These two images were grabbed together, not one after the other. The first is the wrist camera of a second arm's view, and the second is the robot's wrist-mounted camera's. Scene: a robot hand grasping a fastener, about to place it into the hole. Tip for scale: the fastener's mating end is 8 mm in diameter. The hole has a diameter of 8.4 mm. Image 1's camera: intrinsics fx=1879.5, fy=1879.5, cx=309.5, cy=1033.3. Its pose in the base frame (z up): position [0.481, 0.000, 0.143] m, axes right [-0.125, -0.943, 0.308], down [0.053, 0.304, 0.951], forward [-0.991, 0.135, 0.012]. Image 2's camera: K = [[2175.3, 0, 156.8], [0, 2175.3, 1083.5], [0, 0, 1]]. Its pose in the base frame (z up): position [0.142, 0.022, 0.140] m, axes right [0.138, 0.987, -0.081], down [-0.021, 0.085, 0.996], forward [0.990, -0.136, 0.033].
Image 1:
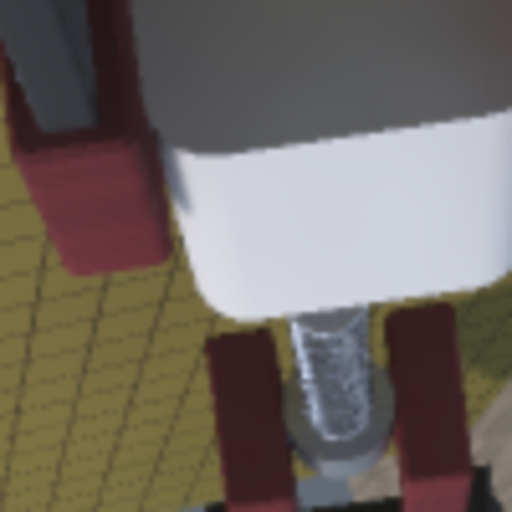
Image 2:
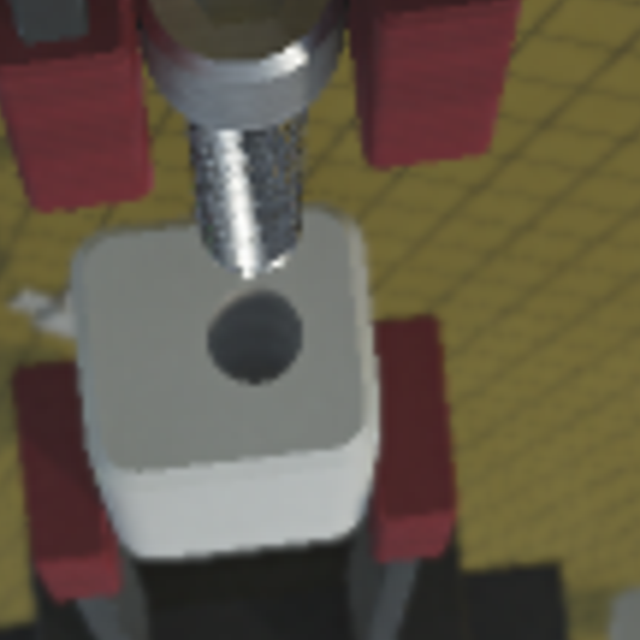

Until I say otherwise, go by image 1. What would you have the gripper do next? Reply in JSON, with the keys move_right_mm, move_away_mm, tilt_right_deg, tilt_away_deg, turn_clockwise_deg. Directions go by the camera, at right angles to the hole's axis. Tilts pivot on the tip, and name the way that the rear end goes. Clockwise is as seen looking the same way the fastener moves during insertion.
{"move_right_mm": 0.1, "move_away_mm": 0.1, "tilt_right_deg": 0, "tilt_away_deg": 0, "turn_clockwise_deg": 0}
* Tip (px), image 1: (326, 294)
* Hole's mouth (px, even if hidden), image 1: (312, 163)
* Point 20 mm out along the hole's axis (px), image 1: (323, 262)
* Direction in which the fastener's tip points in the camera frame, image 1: [-0.05, 0.02, -1.00]
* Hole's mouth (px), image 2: (254, 335)
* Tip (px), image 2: (250, 223)
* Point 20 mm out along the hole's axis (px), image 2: (251, 256)
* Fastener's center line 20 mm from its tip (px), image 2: (246, 113)
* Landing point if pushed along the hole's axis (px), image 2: (255, 336)
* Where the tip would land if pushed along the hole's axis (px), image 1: (311, 164)
